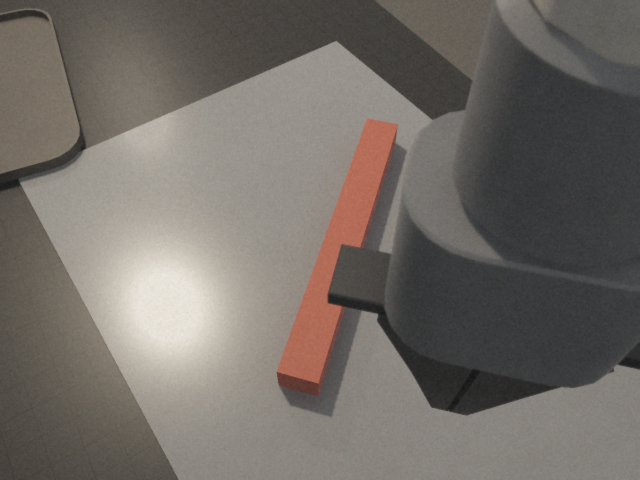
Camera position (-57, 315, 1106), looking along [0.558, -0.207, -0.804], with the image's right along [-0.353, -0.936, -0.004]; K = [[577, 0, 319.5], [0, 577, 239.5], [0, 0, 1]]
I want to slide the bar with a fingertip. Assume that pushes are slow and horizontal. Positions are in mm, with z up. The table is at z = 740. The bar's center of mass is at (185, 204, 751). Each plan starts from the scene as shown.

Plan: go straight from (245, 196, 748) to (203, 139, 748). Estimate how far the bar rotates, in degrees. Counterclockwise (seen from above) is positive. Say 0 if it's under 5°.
-28

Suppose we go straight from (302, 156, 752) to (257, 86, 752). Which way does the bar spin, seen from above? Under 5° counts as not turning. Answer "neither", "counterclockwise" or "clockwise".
clockwise

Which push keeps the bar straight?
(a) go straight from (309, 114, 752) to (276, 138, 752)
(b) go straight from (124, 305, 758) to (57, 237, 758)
(a)

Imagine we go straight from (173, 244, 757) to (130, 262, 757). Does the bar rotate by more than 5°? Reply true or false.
false

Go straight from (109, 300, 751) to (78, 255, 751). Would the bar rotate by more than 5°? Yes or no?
Yes

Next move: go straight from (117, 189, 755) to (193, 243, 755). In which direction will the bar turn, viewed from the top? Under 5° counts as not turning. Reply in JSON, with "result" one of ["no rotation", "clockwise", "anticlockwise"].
{"result": "clockwise"}

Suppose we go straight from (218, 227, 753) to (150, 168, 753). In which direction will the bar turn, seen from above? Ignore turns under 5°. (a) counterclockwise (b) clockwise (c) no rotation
b

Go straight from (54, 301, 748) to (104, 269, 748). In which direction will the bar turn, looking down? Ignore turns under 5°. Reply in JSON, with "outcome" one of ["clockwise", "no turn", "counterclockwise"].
{"outcome": "no turn"}

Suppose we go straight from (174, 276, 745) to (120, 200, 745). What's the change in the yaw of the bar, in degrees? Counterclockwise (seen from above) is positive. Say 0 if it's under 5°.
29

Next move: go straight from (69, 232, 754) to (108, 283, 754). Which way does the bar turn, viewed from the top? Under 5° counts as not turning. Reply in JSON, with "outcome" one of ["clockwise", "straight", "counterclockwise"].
{"outcome": "clockwise"}
